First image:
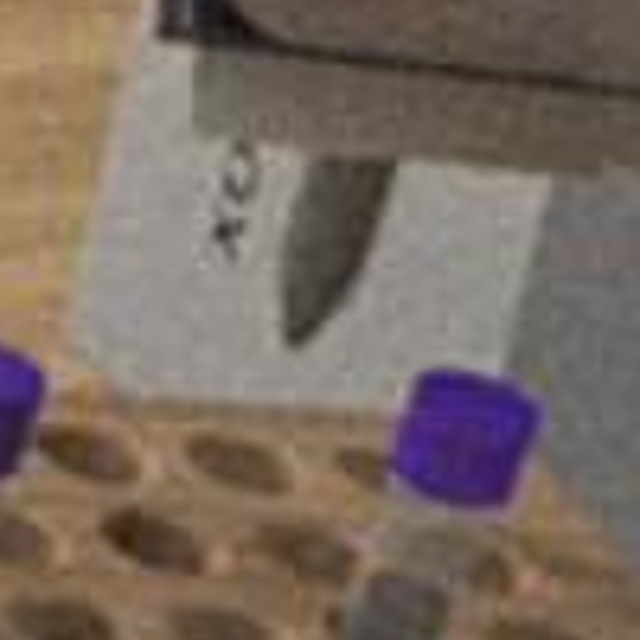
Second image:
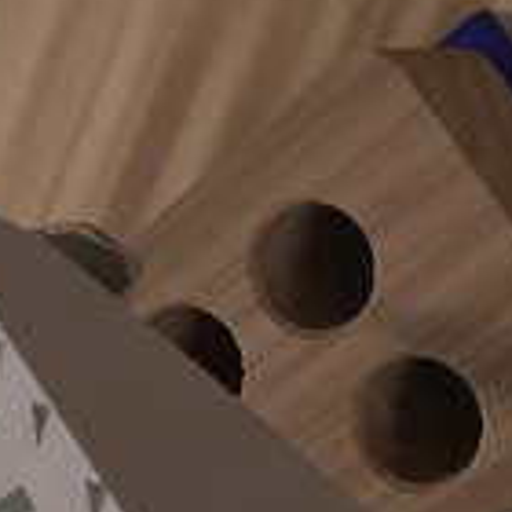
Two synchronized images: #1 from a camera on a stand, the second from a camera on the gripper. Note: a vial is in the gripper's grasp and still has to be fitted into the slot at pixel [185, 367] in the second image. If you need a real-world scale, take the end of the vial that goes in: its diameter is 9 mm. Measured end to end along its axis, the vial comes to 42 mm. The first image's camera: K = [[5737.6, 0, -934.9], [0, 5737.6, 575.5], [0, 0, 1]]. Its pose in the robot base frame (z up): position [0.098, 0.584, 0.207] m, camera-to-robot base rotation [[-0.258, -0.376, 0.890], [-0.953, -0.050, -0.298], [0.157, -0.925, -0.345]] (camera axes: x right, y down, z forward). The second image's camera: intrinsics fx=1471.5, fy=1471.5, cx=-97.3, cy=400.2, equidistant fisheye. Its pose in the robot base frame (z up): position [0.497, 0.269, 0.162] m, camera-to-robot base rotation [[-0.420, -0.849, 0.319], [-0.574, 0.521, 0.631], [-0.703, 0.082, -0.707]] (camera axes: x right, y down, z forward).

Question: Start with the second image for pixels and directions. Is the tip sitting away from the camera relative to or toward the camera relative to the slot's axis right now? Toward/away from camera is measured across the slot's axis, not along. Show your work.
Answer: The second image: tip at (132, 267), slot at (185, 367)
The first image: tip at (290, 351), slot at (248, 463)
Let g be the gap along the axis, d the offset away from the second image's camera, and s the offset downward in the second image
s ≈ -9.3 mm
In the second image it looks 0.8 mm out along the axis: 0.51 g + 0.86 d + 0.06 s = 0.8
In the first image it looks 10.7 mm out along the axis: 0.91 g - 0.1 d - 0.4 s = 10.7
Solving: g = 7.4 mm, d = -2.8 mm
Answer: toward

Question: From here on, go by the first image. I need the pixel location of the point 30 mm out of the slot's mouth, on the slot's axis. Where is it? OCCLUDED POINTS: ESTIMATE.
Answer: (350, 163)

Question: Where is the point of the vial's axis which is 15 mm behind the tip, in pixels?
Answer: (339, 200)

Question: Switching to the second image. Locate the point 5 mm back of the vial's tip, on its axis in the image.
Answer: (99, 275)

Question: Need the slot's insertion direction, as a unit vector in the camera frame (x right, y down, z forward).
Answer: [0.63, -0.21, 0.75]

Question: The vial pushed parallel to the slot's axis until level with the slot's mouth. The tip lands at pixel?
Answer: (176, 255)

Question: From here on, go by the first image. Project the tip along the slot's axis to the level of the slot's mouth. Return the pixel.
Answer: (266, 422)

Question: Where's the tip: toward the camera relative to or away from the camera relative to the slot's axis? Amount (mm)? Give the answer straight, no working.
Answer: away, 9.7 mm

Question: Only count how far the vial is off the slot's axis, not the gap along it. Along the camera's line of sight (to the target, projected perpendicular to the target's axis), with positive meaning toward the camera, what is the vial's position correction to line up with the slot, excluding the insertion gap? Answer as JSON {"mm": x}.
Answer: {"mm": 9.7}
